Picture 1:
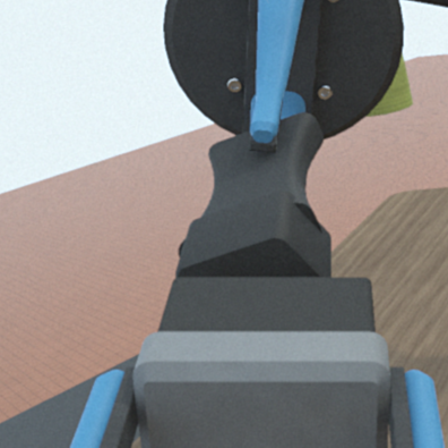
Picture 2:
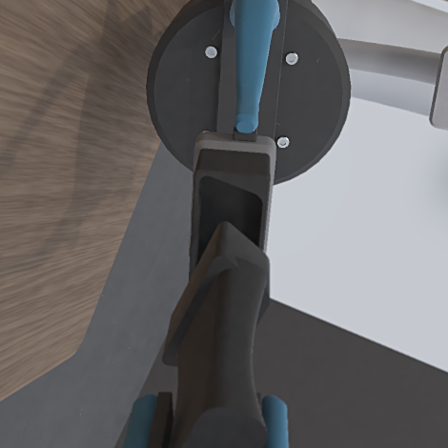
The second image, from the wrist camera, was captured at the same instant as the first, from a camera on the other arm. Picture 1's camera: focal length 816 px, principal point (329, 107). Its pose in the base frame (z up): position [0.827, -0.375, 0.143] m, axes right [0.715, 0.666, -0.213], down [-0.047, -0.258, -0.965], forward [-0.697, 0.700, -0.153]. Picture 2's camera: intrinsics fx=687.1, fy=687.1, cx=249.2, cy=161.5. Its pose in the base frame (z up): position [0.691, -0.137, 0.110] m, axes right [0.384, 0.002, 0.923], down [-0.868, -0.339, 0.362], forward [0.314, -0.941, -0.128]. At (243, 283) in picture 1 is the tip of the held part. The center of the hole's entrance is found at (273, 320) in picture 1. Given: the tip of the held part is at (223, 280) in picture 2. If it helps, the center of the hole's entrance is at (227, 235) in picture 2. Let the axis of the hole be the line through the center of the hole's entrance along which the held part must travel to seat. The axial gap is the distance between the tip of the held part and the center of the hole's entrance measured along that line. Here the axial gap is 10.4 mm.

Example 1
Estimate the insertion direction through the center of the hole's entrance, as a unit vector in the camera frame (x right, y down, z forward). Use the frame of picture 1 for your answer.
[0.00, 0.39, -0.92]
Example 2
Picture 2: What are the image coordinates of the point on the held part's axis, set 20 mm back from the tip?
(217, 334)
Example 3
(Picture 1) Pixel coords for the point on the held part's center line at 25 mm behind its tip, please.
(255, 211)
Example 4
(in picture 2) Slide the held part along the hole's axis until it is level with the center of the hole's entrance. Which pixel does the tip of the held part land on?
(226, 257)
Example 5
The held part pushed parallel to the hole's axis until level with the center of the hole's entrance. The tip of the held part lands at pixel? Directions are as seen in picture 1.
(237, 320)
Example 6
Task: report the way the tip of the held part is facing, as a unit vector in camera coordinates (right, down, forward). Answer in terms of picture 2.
[0.02, -0.37, 0.93]
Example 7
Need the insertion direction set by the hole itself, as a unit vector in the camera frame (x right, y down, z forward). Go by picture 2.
[0.02, -0.37, 0.93]
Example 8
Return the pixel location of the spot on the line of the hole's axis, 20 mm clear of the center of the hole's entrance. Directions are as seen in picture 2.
(223, 280)
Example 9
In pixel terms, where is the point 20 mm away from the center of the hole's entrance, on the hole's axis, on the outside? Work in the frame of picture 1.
(280, 253)
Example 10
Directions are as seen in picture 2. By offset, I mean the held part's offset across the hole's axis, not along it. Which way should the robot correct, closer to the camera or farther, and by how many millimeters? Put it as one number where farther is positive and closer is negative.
-6 mm
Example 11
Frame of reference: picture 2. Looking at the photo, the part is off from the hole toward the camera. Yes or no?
No
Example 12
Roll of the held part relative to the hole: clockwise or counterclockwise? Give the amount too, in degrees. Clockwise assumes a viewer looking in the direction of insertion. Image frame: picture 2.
21 degrees clockwise
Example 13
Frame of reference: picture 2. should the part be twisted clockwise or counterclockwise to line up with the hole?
counterclockwise
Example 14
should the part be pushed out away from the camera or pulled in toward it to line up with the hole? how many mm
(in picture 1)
pulled in toward the camera, 1 mm
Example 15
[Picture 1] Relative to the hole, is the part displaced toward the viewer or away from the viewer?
Away from the viewer
